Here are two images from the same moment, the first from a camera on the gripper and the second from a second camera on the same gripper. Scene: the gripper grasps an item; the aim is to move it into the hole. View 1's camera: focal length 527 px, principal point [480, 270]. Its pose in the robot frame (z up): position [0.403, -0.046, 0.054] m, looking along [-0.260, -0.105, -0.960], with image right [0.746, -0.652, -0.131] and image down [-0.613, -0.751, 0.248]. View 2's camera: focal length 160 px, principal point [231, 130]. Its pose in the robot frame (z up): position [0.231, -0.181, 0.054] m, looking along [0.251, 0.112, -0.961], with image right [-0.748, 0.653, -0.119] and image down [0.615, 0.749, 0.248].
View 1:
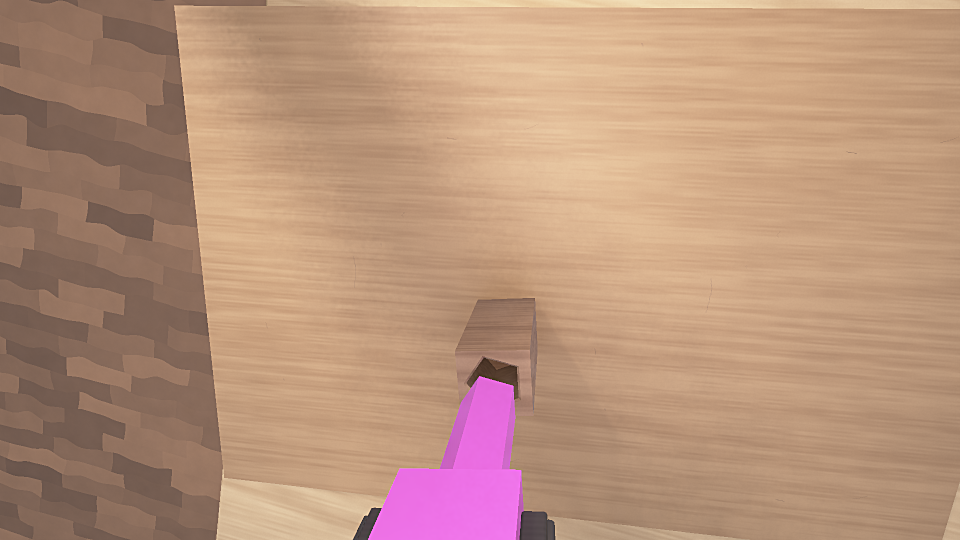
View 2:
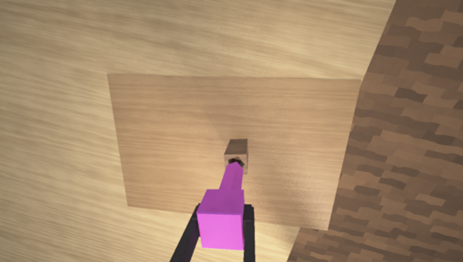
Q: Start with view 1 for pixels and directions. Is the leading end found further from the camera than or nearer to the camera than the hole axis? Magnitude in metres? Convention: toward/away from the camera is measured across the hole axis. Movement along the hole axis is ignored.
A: Further, 0.0003 m
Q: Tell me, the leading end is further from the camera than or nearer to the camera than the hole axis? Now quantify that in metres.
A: Further, 0.0003 m
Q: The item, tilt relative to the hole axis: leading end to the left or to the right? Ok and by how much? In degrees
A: 0°
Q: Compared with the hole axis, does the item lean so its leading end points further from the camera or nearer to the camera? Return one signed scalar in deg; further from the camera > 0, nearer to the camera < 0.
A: 0
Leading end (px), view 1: [490, 402]
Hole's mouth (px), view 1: [494, 383]
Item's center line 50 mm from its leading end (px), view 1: [474, 476]
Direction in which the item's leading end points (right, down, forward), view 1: [0.12, -0.25, 0.96]
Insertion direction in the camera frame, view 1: [0.13, -0.25, 0.96]
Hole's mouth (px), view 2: [235, 164]
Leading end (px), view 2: [234, 169]
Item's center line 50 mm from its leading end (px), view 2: [229, 191]
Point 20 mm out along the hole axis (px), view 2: [234, 171]
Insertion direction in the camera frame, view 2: [0.12, -0.25, 0.96]
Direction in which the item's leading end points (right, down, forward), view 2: [0.12, -0.25, 0.96]
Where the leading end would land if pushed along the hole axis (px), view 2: [235, 164]
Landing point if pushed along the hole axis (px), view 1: [494, 384]
